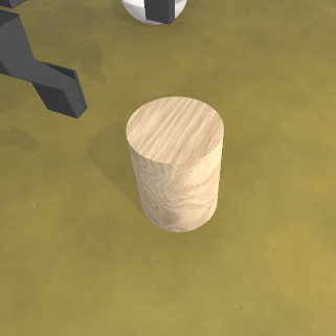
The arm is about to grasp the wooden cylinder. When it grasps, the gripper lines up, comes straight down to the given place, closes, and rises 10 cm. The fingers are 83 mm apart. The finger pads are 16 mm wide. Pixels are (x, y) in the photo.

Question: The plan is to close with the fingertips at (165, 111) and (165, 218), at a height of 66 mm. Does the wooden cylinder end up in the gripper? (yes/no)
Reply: no
